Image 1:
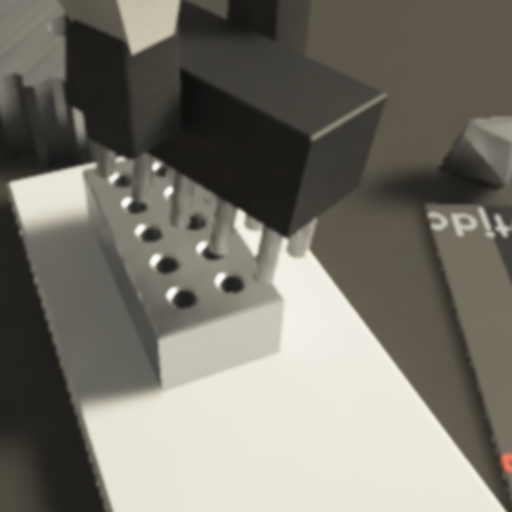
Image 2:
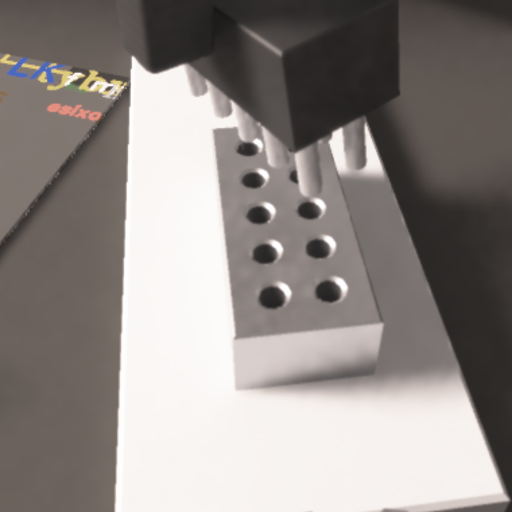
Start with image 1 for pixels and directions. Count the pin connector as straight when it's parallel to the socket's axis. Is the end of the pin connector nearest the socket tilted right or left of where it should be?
left
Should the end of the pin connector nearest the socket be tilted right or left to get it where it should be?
right
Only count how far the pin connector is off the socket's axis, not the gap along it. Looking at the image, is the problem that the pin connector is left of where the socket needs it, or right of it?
It's right of it.
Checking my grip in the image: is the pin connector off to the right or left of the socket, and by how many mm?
Right, 4.0 mm
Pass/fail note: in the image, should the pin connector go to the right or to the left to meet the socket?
To the left
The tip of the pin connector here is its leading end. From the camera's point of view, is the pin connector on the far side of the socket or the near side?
The near side
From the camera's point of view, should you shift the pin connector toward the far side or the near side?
The far side
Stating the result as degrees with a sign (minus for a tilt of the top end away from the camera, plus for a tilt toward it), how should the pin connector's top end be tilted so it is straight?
+2°
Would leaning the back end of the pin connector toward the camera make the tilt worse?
No
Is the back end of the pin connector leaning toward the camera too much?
No
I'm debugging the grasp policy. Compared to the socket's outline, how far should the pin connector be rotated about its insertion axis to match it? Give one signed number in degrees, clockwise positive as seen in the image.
27°
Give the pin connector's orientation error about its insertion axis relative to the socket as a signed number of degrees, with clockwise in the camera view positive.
-27°
